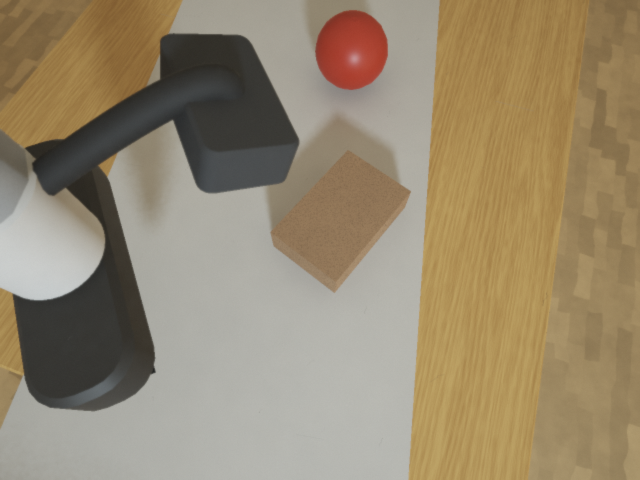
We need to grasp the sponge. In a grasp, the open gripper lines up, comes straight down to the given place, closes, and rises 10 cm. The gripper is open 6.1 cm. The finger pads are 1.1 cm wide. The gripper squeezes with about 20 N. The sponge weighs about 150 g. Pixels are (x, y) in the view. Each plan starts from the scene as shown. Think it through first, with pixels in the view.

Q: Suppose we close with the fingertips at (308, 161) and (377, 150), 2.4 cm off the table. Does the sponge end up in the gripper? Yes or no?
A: Way in: clear.
The fingers overlap it by 0.3 cm from their tips.
They meet a corner or a slope.
That's too steep for friction to hold.
Answer: No

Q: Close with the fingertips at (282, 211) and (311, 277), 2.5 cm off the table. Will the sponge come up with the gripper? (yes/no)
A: Way in: clear.
The fingers overlap it by 0.3 cm from their tips.
They meet a corner or a slope.
That's too steep for friction to hold.
Answer: no
